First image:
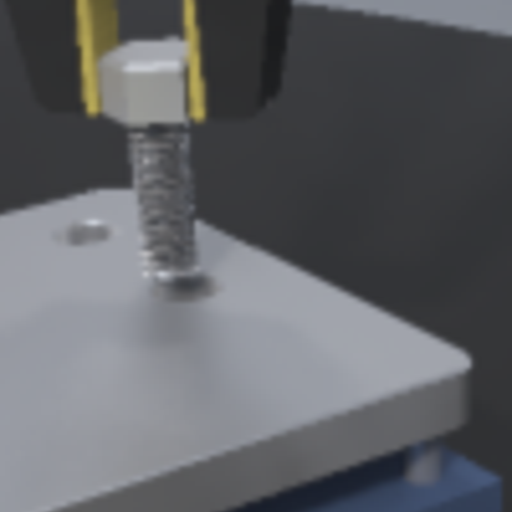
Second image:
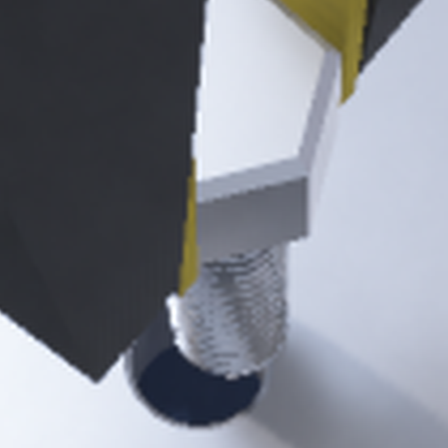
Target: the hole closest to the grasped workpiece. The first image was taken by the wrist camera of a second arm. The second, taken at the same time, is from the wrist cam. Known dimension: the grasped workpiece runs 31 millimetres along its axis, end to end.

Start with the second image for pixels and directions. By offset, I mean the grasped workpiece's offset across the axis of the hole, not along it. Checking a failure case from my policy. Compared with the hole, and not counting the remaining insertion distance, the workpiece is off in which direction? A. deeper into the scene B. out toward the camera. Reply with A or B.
A
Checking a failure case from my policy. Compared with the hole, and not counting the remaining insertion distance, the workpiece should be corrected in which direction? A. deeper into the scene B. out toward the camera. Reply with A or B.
B
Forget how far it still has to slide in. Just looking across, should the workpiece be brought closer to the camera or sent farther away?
closer
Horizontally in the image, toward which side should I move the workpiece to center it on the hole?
The left.
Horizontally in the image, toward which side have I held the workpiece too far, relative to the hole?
The right.
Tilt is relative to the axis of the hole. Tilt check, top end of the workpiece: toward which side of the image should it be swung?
Right
